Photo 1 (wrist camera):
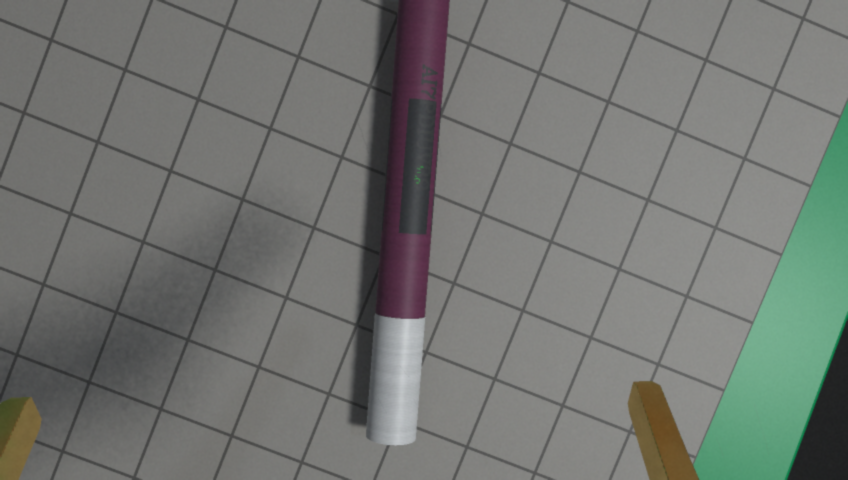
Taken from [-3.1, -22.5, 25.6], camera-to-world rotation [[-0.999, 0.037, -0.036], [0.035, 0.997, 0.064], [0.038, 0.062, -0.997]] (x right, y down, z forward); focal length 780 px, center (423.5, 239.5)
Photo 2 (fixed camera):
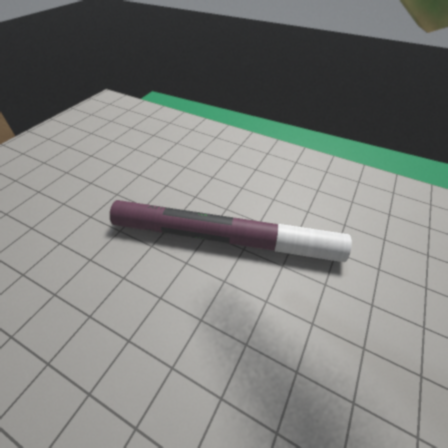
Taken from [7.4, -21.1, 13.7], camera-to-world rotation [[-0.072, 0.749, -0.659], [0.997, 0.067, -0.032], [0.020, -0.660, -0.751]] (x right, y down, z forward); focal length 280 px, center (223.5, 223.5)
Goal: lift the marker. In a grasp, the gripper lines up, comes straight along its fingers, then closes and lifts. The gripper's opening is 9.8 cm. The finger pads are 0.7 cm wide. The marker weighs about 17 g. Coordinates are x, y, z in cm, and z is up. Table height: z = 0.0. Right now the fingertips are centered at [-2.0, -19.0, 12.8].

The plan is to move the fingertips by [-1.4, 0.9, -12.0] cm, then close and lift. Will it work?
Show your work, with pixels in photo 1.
Open fingertips: [256, 329] and [561, 322]
Their height above the table: 0.8 cm
Way in: clear.
The fingers overlap it by 1.2 cm from their tips.
Width at the pads: 1.6 cm
Once gripped, the pads press on it about 5° from head-on.
Weight: about 17 g
Center of mass: [407, 222]
The pads can hold that.
Answer: Yes.
